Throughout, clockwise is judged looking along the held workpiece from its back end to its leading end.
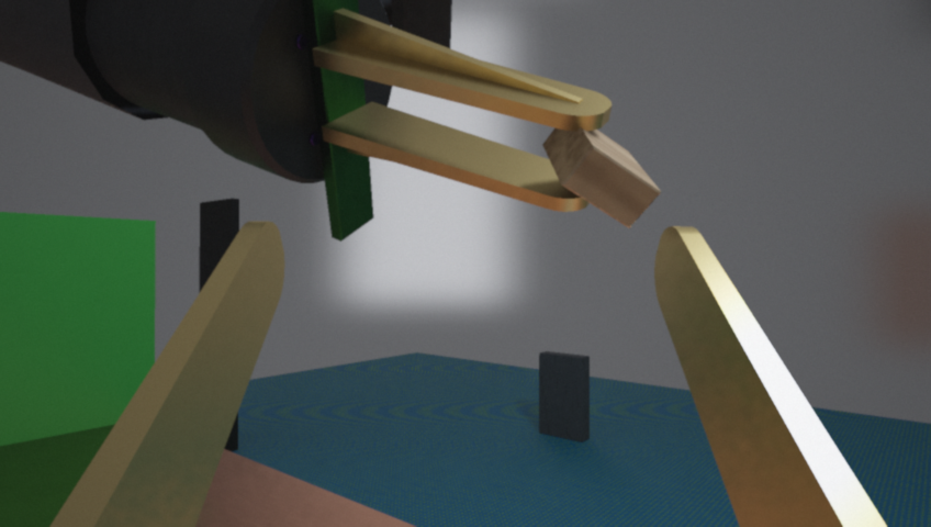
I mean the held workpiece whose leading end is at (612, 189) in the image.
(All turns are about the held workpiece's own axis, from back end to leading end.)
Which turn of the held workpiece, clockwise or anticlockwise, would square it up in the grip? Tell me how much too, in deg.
Clockwise, 32°
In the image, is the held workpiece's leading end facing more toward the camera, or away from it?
Toward
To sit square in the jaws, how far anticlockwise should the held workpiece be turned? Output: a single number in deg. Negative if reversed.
-32
